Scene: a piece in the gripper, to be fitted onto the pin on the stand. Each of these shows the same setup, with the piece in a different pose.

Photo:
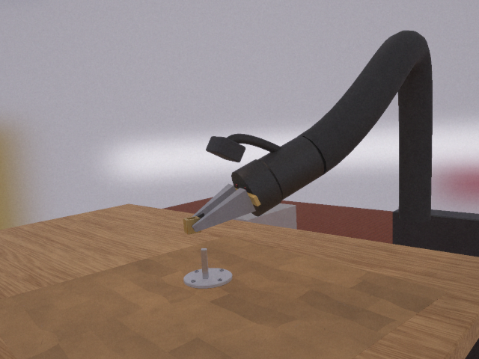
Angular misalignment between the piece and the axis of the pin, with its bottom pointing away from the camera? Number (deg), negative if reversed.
-1
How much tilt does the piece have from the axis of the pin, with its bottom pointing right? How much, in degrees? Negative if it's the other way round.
2
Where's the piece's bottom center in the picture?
(192, 232)
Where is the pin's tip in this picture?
(203, 248)
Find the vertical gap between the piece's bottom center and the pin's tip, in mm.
30.1

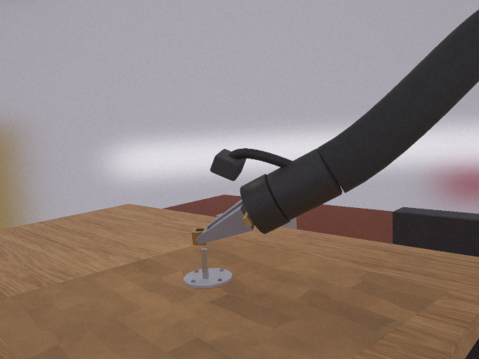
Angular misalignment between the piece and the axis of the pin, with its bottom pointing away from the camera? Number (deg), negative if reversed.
6
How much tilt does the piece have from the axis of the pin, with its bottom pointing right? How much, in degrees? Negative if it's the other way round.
2
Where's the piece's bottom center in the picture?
(201, 242)
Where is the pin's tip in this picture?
(203, 248)
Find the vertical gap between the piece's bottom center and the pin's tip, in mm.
8.0

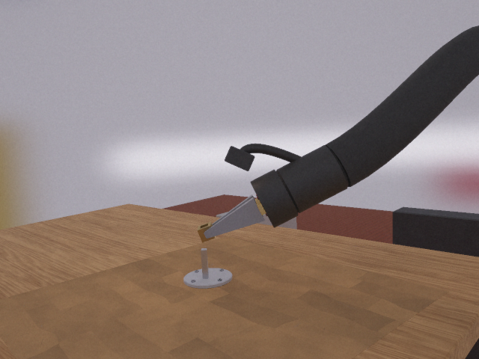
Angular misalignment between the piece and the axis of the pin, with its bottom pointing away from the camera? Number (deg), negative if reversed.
3
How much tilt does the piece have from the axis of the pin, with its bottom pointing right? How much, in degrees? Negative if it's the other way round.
17
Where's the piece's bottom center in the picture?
(209, 238)
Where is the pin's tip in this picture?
(203, 248)
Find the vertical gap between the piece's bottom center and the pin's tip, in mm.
15.4

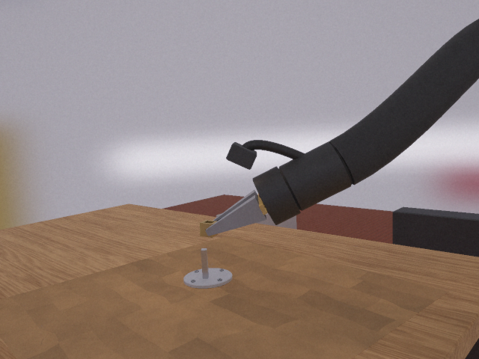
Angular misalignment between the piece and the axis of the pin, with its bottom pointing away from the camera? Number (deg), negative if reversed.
1
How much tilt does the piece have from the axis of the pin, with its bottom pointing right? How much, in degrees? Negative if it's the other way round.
-5
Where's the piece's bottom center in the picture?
(208, 235)
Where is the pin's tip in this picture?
(203, 248)
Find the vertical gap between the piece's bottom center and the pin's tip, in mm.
19.5

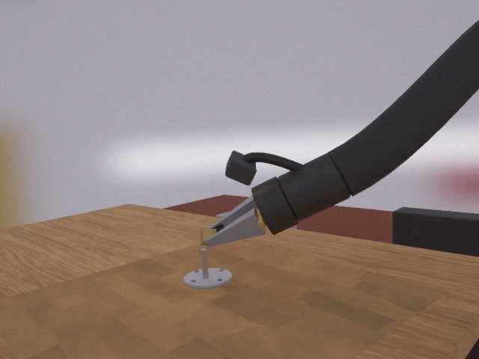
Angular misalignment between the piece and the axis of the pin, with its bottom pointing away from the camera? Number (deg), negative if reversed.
-31
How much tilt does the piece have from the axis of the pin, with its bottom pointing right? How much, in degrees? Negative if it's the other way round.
-3
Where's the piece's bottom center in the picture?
(208, 243)
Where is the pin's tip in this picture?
(203, 248)
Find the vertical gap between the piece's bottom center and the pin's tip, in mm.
6.3

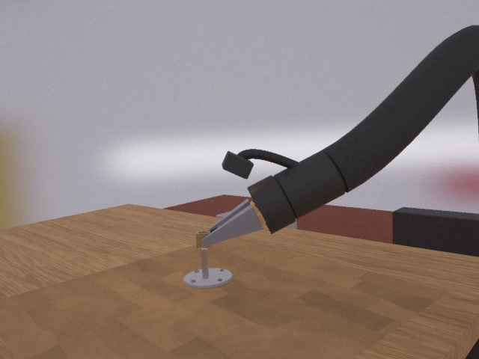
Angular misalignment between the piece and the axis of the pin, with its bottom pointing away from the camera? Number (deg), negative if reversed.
-6
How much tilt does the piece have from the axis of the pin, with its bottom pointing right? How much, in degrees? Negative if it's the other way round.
-1
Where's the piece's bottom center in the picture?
(203, 246)
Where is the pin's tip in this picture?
(203, 248)
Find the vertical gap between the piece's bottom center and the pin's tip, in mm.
7.8

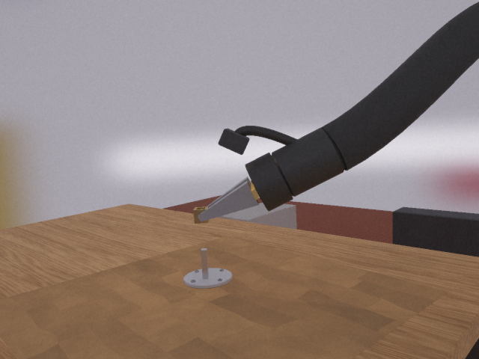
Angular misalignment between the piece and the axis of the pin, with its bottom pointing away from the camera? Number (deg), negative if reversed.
0
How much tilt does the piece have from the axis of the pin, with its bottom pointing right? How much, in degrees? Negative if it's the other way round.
0
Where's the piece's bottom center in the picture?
(201, 221)
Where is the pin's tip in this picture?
(203, 248)
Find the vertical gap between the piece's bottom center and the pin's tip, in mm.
39.6

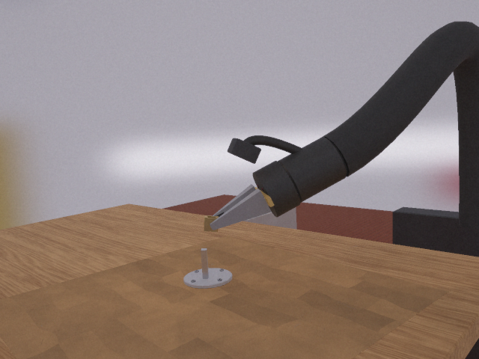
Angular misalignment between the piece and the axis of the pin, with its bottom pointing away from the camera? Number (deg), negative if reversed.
-4
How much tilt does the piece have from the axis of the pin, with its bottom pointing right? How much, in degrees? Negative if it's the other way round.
-6
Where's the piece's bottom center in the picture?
(211, 230)
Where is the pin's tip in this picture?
(203, 248)
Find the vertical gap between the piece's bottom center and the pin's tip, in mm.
24.9
